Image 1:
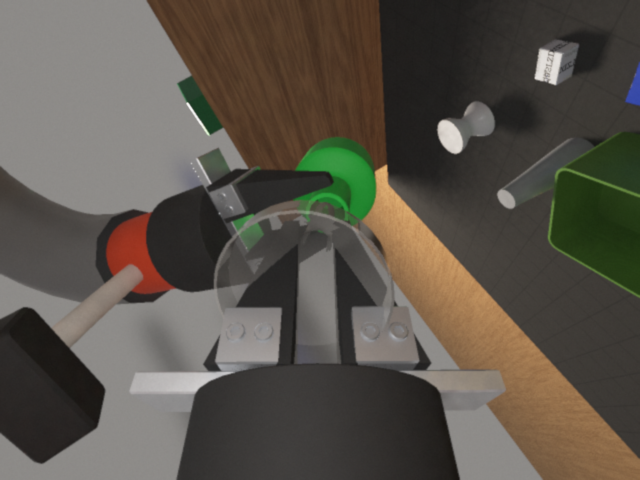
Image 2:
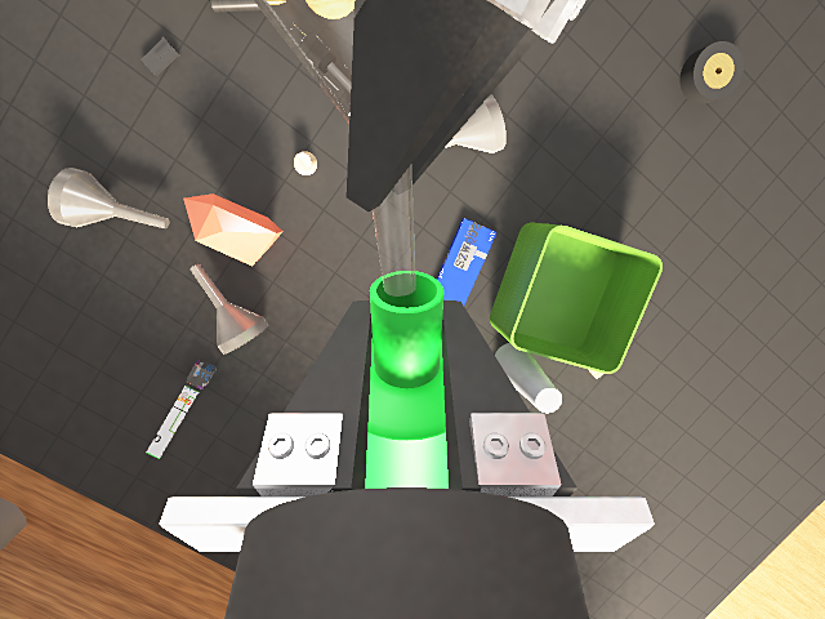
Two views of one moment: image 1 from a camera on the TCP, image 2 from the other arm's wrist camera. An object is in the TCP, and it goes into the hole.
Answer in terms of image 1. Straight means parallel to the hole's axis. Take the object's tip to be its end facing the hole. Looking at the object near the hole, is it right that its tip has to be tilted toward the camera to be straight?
Yes
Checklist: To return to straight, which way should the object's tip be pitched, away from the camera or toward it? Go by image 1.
The tip should be pitched 5° toward the camera.
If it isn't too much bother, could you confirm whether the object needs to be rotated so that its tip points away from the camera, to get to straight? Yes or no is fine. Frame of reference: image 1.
No
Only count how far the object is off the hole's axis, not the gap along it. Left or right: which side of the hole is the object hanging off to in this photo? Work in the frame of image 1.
left
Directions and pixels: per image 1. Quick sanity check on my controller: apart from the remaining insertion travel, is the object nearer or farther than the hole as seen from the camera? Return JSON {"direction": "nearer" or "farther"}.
{"direction": "nearer"}
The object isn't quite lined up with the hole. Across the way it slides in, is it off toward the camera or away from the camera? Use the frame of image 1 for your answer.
toward
